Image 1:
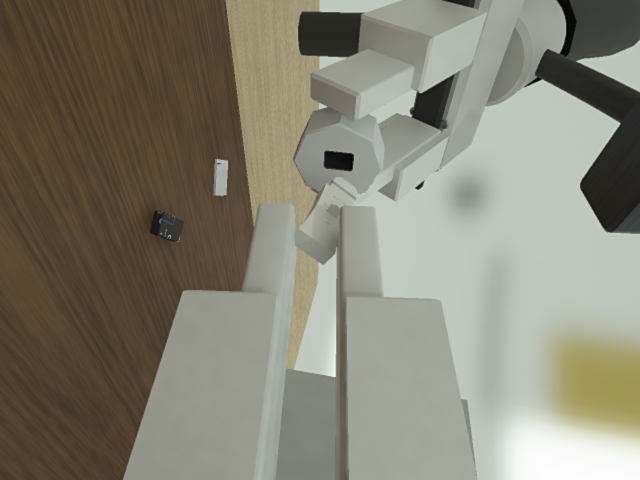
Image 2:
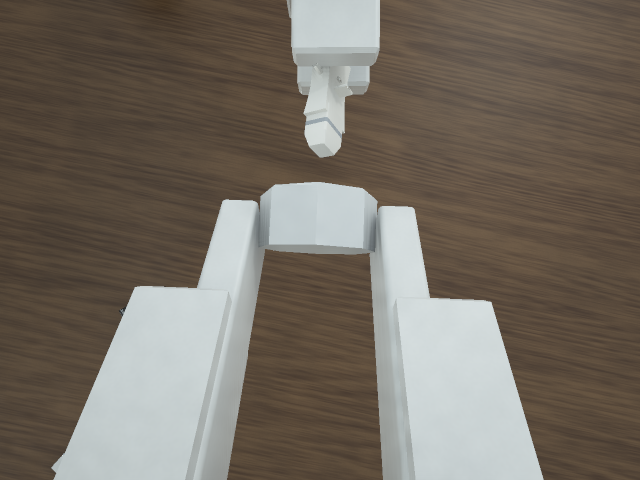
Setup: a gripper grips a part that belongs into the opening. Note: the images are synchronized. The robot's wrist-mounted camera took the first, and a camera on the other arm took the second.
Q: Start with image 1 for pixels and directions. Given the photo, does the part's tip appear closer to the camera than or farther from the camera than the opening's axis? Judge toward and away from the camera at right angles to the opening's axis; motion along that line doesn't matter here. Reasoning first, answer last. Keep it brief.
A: Image 1: tip at (344, 186), opening at (338, 161)
Image 2: tip at (321, 150), opening at (325, 195)
Let g be the gap along the axis, d the offset away from image 1's camera, and s the offset to the right in image 1
s ≈ 4.0 mm
In image 1 it looks 8.1 mm out along the axis: 0.58 g + 0.81 d - 0.02 s = 8.1
In image 2 it looks 12.9 mm out along the axis: 0.98 g - 0.02 d + 0.22 s = 12.9
Solving: g = 12.3 mm, d = 1.3 mm
Answer: farther

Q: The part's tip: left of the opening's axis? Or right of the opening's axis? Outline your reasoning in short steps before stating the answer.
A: Tip at (344, 186), opening at (338, 161)
Gap along the axis ≈ 12.3 mm
Pushed straight in, it lands at (348, 165)
Its miss has a component of 10.6 px right
Scale that way ≈ 2.66 px/mm
Offset = 10.6 / 2.66 = 4.0 mm
Answer: right

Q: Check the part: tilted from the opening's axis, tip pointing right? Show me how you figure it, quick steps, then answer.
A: Tip at (344, 186)
30 mm back along its center line: (314, 241)
If it were straight, that would be at (332, 249)
The difference has a component of 19.0 px left
At about 3.33 px/mm, that's 19.0 / 3.33 = 5.7 mm
Its tail end leans asin(5.7 / 30) = 11° that way, so its tip points right
Answer: yes

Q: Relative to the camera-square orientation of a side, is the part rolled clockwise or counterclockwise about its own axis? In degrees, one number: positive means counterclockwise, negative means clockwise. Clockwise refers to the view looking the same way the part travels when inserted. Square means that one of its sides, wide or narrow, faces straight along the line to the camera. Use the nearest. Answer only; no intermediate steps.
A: -10

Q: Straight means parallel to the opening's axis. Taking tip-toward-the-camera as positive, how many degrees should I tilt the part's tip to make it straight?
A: 2 degrees

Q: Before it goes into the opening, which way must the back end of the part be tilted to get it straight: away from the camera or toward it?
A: The back end must be tilted 2° away from the camera.

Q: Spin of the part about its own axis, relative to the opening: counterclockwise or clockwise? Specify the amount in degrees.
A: 29° clockwise

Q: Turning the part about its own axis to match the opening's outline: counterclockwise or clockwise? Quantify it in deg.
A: 29° counterclockwise

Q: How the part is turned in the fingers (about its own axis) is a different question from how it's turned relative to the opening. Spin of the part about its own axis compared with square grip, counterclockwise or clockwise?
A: clockwise
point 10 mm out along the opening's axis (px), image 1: (334, 177)
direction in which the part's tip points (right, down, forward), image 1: [0.34, -0.64, 0.68]
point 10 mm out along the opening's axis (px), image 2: (327, 162)
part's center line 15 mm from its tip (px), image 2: (326, 106)
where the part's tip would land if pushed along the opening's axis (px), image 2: (320, 192)

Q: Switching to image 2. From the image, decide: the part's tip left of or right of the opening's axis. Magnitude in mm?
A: 1.7 mm left

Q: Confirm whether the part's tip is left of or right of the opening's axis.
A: left
